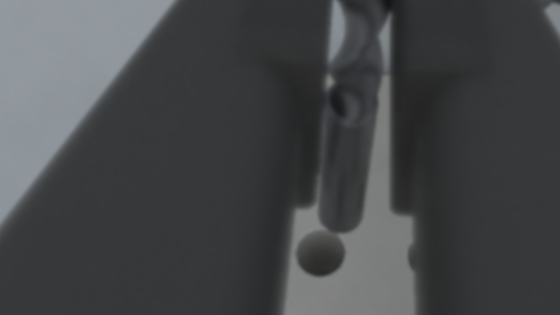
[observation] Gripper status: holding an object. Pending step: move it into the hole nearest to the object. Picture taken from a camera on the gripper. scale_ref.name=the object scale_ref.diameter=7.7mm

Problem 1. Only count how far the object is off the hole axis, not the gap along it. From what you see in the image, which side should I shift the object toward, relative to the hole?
The left
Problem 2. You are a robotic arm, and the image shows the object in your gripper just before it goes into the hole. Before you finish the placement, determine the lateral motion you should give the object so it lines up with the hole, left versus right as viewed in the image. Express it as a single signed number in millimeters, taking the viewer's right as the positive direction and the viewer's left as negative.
-4.3 mm
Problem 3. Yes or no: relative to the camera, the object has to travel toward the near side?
No
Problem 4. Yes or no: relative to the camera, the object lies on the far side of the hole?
No
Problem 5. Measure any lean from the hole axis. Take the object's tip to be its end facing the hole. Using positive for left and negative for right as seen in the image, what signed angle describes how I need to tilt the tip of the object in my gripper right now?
-5°
